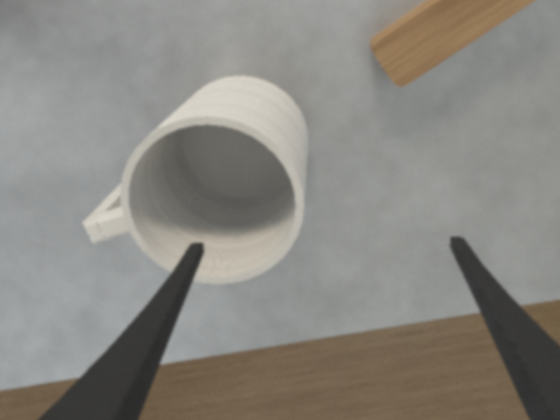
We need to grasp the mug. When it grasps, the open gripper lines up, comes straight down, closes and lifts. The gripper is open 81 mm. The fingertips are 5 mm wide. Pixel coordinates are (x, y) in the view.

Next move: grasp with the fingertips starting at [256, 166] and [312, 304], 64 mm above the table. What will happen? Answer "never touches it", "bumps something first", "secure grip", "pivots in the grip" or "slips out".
secure grip
